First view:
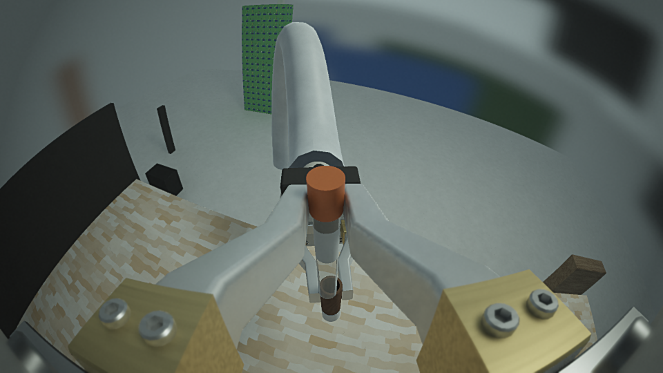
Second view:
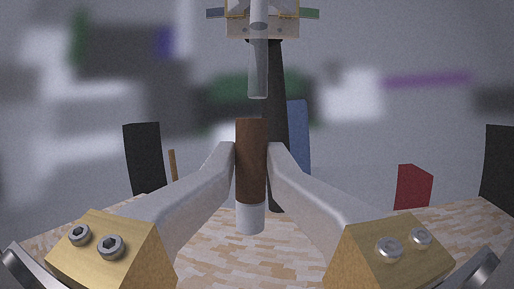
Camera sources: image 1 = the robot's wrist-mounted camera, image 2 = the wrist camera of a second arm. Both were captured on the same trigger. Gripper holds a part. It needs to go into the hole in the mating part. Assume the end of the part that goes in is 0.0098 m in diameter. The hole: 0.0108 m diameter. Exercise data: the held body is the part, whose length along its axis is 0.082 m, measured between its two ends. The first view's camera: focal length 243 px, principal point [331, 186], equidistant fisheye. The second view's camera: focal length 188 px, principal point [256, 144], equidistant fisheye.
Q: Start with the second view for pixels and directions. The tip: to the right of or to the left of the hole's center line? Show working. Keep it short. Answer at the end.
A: Tip at [257, 97], hole at [251, 118]
Gap along the axis ≈ 10.4 mm
Pushed straight in, it lands at [257, 118]
Its miss has a component of 5.6 px right
Scale that way ≈ 2.14 px/mm
Offset = 5.6 / 2.14 = 2.6 mm
So: right

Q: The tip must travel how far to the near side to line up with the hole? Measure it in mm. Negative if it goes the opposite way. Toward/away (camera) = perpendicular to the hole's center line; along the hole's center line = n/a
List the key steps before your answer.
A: The second view: tip at [257, 97], hole at [251, 118]
The first view: tip at [327, 291], hole at [330, 285]
Let g be the gap along the axis, d the offset away from the second view's camera, and s the offset to the right in the second view
s ≈ 2.6 mm
In the second view it looks 10.1 mm out along the axis: 1.0 g - 0.03 d = 10.1
In the first view it looks -3.8 mm out along the axis: 0.44 g - 0.89 d - 0.08 s = -3.8
Solving: g = 10.4 mm, d = 9.2 mm
So: 9.2
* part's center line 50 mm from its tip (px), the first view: [326, 240]
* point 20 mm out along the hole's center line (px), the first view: [331, 269]
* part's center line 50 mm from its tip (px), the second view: [259, 12]
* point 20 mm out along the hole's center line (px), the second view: [252, 74]
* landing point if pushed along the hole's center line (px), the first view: [327, 298]
